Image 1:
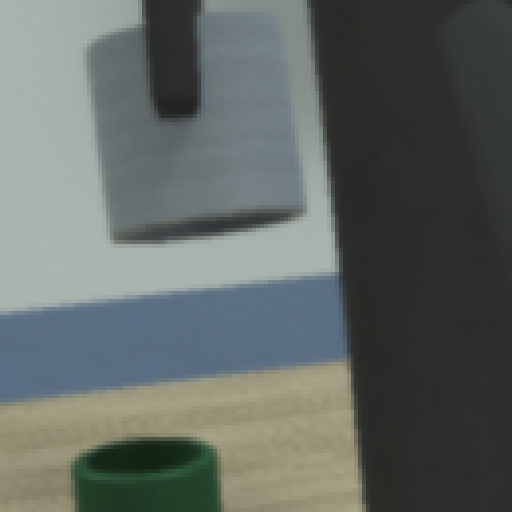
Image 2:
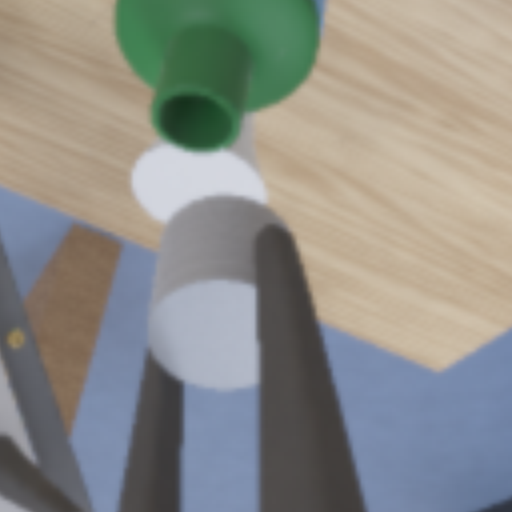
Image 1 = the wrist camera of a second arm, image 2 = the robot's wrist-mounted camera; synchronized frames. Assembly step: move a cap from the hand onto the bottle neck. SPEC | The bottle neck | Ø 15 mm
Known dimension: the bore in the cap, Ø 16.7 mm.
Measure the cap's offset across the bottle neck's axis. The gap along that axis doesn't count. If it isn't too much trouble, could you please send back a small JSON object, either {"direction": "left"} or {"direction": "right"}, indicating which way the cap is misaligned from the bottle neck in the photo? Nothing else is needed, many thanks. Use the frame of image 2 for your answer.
{"direction": "right"}

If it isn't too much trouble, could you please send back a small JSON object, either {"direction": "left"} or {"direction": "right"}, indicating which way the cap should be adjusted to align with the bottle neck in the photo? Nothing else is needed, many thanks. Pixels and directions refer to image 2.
{"direction": "left"}

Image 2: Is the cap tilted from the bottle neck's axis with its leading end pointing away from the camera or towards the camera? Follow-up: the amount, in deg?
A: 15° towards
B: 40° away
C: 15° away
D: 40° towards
C

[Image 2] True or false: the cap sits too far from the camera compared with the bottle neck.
True

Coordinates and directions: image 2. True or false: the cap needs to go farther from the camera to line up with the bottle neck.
False
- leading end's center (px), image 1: (208, 228)
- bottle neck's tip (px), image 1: (143, 456)
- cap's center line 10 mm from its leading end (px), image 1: (194, 128)
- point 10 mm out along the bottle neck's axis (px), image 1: (134, 360)
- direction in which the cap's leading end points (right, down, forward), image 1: [0.14, 0.99, -0.01]
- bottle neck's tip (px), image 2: (194, 122)
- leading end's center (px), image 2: (226, 248)
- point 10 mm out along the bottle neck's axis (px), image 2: (183, 168)
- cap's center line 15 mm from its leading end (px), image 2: (222, 317)
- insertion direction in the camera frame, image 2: [0.16, -0.80, 0.57]
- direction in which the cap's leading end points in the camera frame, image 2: [0.04, -0.65, 0.76]
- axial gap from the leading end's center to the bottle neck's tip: 22.1 mm
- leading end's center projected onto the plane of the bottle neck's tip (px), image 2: (247, 140)
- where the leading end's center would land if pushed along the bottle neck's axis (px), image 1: (227, 441)

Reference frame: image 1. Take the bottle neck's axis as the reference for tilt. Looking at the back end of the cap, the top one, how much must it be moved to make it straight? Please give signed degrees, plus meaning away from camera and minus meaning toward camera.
-15°

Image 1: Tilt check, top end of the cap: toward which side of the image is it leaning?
Left

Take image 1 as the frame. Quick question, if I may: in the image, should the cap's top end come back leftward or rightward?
It should come back 3° rightward.
